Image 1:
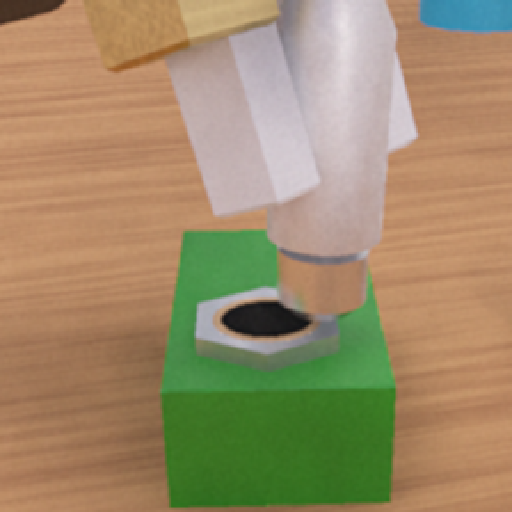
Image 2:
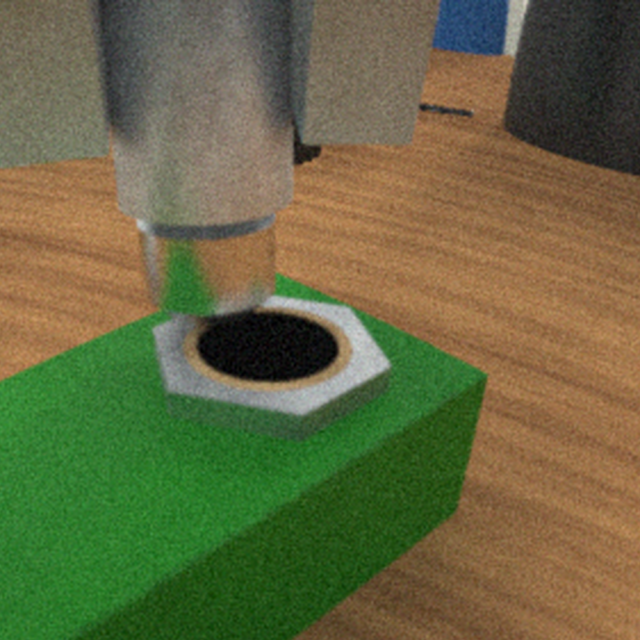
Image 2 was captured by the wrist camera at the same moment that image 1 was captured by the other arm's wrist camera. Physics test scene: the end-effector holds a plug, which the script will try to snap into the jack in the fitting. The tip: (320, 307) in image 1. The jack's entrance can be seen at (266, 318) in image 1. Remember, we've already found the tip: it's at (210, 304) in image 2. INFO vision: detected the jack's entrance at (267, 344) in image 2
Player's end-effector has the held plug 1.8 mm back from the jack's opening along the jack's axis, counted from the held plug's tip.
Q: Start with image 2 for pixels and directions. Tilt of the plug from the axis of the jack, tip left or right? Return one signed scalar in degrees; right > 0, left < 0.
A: 0.6
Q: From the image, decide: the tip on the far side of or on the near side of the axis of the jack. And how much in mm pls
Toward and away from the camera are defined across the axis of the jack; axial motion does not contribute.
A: far side, 7.1 mm
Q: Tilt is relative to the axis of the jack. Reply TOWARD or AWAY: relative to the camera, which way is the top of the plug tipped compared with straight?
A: AWAY
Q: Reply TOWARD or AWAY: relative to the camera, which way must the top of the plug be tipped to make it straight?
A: TOWARD
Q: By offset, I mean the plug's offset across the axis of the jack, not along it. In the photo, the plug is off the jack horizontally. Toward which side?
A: The left side
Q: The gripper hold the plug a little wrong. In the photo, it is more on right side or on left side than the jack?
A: Left side
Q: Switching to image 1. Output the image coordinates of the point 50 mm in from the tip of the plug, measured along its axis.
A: (334, 14)
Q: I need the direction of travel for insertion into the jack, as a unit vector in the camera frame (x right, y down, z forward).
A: [0.00, 0.83, 0.55]
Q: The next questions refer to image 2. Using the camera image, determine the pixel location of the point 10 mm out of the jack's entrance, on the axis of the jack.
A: (268, 268)
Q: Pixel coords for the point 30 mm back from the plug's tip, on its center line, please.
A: (197, 64)
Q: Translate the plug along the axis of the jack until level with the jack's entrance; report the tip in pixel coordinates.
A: (211, 317)
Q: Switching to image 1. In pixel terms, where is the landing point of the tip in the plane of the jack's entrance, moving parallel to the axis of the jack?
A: (320, 316)
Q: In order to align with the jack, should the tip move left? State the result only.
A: yes
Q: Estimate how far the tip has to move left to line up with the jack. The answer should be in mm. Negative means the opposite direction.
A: 9.8
